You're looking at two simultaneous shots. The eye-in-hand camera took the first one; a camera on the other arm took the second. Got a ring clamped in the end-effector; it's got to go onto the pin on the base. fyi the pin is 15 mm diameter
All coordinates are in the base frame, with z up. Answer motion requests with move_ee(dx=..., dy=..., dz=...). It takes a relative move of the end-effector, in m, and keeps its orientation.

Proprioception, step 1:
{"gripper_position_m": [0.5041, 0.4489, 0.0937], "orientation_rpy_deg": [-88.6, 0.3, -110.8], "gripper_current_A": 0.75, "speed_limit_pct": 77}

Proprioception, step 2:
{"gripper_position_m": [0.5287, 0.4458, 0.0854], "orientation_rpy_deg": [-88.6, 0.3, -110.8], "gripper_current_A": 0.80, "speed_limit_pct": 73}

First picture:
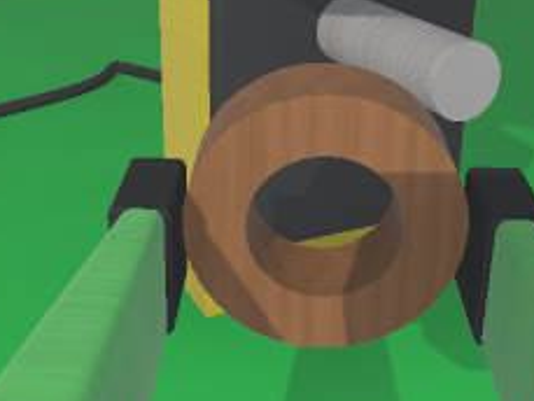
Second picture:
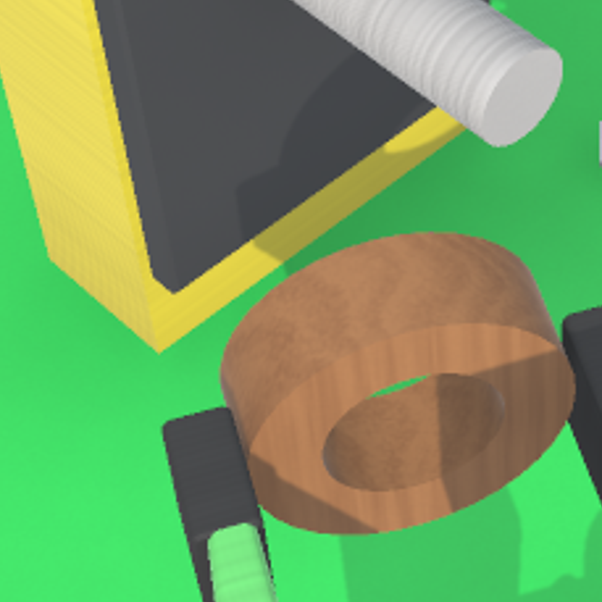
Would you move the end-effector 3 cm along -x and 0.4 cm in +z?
move_ee(dx=-0.0300, dy=0.0000, dz=0.0040)

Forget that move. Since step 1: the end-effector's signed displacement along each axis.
[0.0246, -0.0031, -0.0083]
